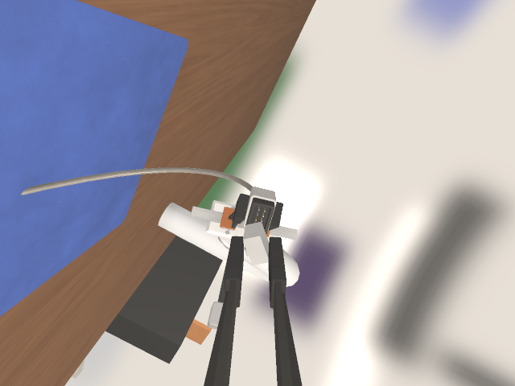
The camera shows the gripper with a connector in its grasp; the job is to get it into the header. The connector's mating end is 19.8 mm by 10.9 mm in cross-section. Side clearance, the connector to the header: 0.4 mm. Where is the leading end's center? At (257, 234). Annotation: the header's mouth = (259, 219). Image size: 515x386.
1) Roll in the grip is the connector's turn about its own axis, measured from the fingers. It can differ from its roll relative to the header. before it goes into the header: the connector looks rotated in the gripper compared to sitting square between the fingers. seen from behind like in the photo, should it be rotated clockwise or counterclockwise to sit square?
clockwise
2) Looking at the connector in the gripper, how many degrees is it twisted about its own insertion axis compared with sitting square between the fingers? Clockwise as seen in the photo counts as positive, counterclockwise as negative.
-18°
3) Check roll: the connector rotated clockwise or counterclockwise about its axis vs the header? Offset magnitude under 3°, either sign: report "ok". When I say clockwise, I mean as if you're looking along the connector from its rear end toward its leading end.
Counterclockwise
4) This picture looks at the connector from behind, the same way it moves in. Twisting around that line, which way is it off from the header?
Counterclockwise.
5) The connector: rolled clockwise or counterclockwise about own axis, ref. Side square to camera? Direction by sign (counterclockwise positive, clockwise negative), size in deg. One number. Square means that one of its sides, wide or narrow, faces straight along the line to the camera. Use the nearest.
+22
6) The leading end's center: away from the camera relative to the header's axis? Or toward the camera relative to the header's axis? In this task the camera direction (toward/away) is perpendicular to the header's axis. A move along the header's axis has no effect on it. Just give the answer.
Away
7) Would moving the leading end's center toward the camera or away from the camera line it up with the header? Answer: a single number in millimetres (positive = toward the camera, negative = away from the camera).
+3.8
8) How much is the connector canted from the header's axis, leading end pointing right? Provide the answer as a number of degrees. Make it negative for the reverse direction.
+3
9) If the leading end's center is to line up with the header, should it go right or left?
Right
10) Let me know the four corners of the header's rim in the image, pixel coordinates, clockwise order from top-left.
(255, 204), (271, 208), (263, 233), (248, 229)
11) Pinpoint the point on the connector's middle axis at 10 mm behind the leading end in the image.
(256, 244)
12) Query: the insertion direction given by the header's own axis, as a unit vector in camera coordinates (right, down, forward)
[0.01, -0.40, 0.92]
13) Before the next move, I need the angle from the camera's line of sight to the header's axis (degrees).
29°
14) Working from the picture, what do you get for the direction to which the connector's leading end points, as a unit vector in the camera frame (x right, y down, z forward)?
[0.07, -0.48, 0.87]
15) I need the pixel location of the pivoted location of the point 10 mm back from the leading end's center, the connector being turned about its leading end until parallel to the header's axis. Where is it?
(257, 243)
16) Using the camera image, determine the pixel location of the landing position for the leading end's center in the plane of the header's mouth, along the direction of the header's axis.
(258, 224)
